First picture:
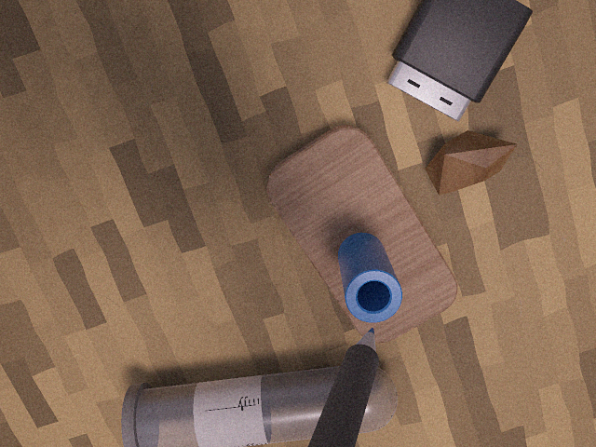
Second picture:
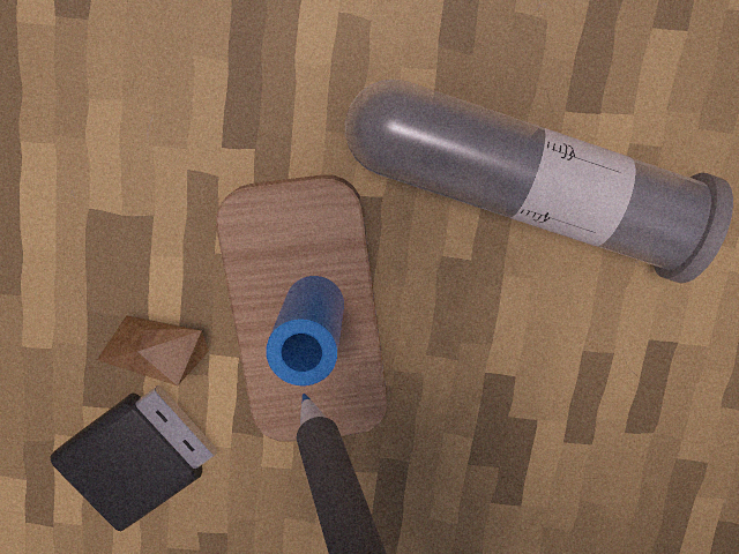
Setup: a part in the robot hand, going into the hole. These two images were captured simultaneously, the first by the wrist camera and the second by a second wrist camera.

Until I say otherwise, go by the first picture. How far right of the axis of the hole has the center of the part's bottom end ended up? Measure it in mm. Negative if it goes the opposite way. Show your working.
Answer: Leading end at (372, 329), hole at (373, 297)
Gap along the axis ≈ 24.5 mm
Pushed straight in, it lands at (364, 297)
Its miss has a component of 9.3 px left
Scale that way ≈ 2.93 px/mm
Offset = 9.3 / 2.93 = 3.2 mm
=> -3.2
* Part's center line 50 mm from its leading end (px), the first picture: (337, 430)
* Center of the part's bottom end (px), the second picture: (304, 395)
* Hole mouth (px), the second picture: (301, 353)
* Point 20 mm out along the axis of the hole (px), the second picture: (293, 383)
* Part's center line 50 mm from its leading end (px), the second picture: (349, 529)
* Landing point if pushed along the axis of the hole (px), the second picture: (312, 357)

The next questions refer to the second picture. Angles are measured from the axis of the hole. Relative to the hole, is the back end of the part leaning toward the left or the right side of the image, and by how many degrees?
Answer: Toward the right side, 15 degrees

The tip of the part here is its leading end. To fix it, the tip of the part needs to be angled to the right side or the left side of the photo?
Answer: It needs to be angled to the right side.

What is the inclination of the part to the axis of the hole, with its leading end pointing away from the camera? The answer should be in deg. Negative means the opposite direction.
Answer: -1
